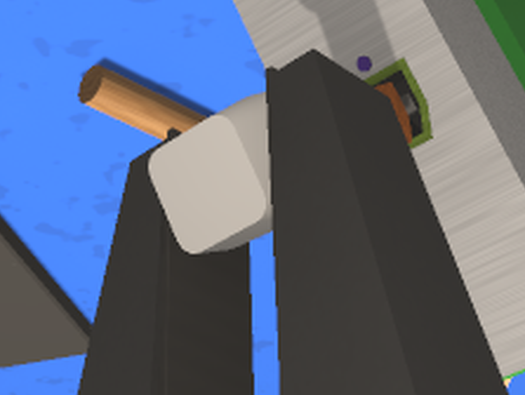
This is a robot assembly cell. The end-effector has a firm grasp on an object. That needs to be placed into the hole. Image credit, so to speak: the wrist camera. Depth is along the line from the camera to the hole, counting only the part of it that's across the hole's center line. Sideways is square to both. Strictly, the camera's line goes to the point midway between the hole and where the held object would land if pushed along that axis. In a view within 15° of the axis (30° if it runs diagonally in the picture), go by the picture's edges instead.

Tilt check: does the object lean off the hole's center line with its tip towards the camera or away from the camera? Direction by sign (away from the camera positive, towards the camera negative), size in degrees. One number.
0
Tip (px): (381, 123)
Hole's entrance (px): (389, 113)
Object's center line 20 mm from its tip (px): (296, 152)
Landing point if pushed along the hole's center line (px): (387, 121)
